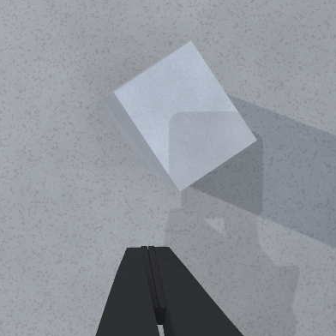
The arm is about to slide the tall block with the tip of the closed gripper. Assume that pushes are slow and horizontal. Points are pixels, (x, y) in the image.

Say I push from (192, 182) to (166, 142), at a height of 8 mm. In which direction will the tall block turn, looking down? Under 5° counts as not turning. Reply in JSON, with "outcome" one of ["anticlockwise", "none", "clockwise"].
{"outcome": "none"}
